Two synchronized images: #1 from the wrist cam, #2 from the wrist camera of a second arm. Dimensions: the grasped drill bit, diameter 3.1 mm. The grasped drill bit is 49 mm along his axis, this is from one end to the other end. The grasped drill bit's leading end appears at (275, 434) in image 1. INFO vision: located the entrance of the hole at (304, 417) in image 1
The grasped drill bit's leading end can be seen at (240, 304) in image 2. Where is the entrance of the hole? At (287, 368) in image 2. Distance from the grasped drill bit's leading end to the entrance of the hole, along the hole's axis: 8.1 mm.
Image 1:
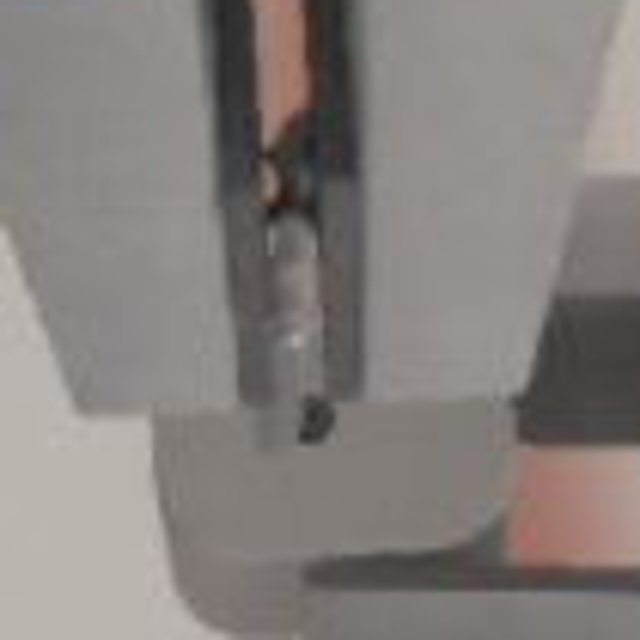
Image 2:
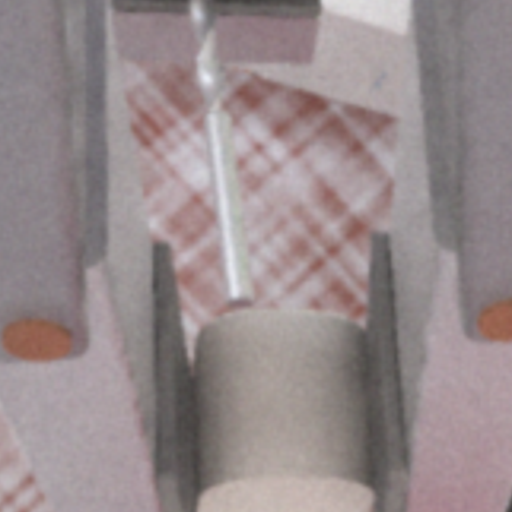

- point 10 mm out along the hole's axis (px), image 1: (301, 356)
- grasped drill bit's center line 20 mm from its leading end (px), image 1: (281, 331)
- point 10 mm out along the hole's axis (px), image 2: (284, 280)
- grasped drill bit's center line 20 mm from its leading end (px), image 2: (219, 132)
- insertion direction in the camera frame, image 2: [0.04, 0.97, -0.23]
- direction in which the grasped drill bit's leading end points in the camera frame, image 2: [0.13, 0.98, -0.17]
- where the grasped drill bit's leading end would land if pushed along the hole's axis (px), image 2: (242, 374)
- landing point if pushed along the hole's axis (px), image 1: (279, 480)
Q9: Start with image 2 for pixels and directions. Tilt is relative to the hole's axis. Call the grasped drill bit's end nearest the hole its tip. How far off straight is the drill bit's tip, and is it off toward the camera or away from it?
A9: 3°, away from the camera
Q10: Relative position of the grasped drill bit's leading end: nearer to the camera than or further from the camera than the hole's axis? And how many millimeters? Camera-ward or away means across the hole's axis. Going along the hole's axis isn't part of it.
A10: further, 1.5 mm
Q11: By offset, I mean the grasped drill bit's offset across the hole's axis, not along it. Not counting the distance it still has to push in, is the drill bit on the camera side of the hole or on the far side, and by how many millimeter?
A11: On the far side, 1.5 mm.
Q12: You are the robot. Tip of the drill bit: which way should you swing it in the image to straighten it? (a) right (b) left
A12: b
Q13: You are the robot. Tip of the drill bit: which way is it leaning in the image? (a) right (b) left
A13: a
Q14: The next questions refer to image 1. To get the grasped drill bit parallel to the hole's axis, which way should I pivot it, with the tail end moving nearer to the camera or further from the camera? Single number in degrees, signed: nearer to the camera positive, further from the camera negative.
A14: -6
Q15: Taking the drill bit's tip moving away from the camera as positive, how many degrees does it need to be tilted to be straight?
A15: -6°
